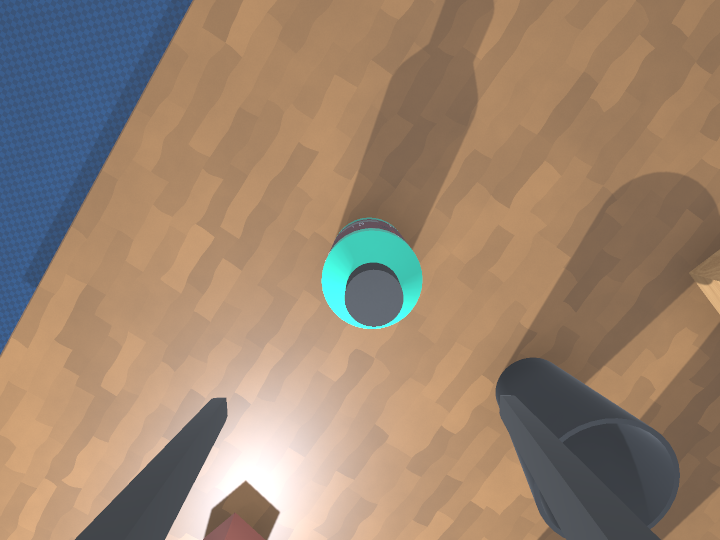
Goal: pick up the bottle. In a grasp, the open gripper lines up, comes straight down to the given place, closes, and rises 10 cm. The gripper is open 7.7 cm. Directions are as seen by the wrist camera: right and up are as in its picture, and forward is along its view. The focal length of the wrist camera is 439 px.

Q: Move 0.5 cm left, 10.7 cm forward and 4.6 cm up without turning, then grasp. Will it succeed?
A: No.
